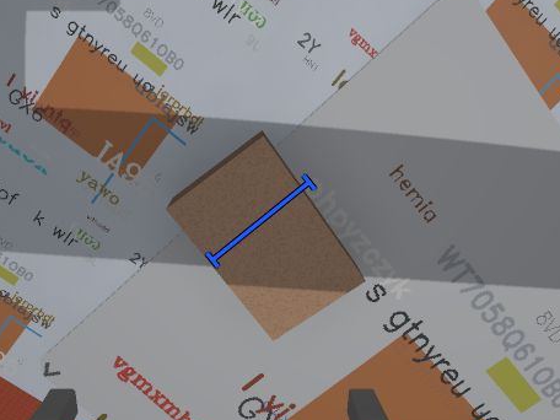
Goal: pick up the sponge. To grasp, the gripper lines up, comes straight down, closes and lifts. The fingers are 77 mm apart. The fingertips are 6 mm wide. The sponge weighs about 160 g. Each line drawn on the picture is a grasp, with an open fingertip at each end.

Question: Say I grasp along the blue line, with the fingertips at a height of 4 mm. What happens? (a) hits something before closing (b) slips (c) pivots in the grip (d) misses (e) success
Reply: e
